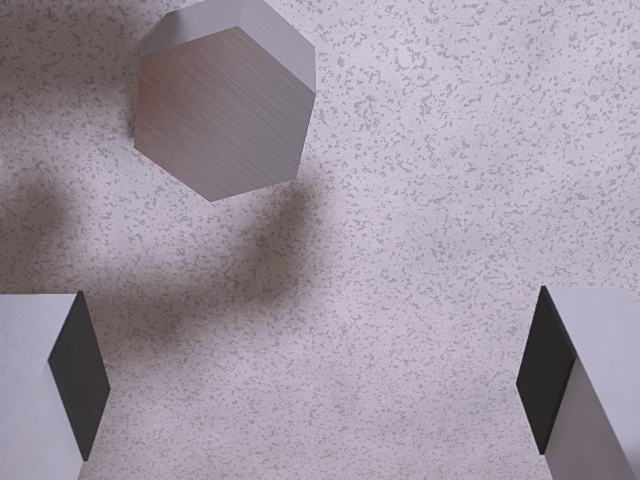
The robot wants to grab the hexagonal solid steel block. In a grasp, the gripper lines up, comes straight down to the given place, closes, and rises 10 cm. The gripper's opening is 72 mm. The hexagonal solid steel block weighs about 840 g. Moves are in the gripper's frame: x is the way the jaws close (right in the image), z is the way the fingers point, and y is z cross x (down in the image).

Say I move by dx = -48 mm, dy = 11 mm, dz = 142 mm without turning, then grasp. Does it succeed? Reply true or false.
false
